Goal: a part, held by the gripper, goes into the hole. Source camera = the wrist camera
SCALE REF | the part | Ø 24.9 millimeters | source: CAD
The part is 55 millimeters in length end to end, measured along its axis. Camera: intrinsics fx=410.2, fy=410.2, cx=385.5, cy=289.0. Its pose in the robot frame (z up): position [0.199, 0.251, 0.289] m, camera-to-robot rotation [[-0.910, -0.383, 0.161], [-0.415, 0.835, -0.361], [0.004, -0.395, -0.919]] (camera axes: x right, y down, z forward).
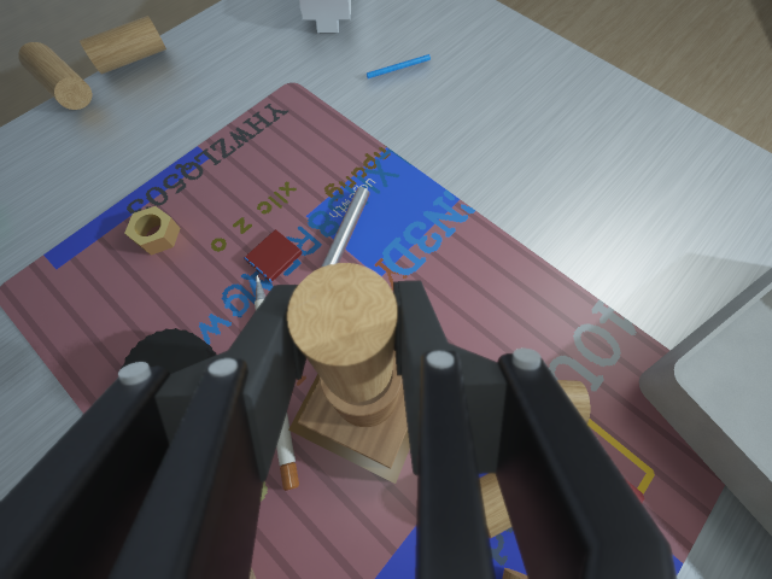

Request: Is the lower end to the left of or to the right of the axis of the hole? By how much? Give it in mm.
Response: 0.3 mm left
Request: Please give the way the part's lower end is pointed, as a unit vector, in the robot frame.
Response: [0.00, 0.00, -1.00]
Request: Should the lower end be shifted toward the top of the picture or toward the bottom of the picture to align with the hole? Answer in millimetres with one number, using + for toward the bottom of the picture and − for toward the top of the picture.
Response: -1.2
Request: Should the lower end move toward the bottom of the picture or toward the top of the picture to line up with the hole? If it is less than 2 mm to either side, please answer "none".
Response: none
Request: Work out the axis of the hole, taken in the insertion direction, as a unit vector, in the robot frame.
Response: [0.00, 0.00, -1.00]
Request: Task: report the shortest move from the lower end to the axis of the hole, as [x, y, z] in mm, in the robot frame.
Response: [0.2, -1.2, 0.0]
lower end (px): (357,365)
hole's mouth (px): (360,372)
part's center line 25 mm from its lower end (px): (352,346)
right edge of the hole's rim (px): (392,372)
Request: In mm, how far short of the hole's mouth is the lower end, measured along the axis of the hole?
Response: Hard to tell when looking along the axis: probably 3 to 20 mm. A side view would settle it.
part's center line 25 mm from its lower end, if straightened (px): (352,346)
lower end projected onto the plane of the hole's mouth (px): (359,375)
